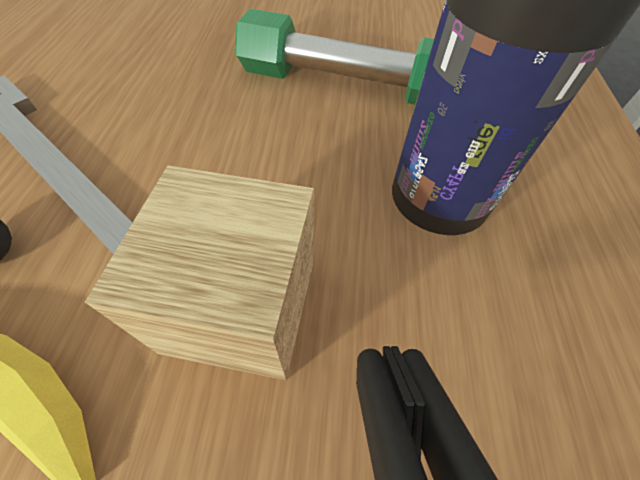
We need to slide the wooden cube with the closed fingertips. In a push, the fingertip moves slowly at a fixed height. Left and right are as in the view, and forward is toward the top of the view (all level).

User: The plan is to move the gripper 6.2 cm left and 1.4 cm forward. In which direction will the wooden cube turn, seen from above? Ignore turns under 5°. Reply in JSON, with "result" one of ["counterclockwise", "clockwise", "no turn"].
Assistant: {"result": "clockwise"}
